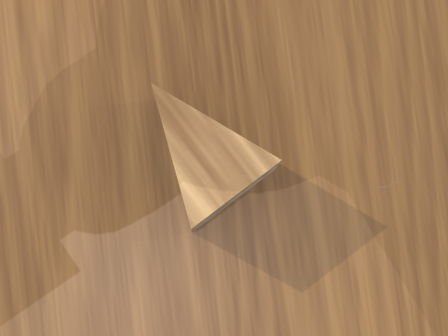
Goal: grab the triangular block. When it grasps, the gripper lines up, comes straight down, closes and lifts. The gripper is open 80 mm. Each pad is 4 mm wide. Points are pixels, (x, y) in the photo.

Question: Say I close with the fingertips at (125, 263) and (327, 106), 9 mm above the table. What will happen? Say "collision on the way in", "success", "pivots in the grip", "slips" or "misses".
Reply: success
